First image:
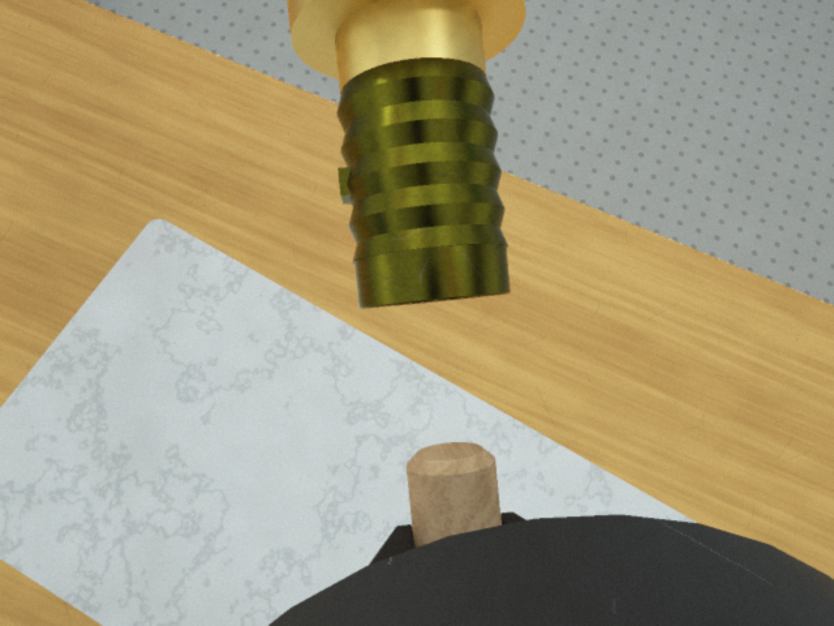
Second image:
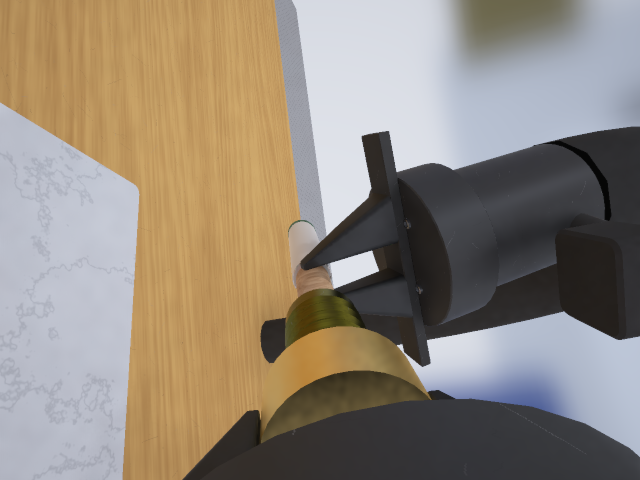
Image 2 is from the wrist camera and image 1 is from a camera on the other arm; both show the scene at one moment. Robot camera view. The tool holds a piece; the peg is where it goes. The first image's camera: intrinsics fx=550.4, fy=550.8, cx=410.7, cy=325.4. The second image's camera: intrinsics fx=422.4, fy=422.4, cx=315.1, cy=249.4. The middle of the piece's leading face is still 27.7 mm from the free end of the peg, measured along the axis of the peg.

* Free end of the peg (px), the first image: [449, 450]
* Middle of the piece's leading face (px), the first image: [434, 301]
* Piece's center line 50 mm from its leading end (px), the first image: [407, 25]
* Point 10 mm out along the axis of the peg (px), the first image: [444, 397]
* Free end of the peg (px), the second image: [316, 296]
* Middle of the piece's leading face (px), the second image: [322, 322]
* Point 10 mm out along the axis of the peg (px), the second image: [318, 304]
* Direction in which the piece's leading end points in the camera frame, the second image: [-0.09, -0.26, 0.96]
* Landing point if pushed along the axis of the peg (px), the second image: [316, 296]
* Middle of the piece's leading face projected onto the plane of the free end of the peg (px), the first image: [449, 450]
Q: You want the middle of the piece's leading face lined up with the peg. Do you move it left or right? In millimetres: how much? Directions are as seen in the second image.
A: 0 mm
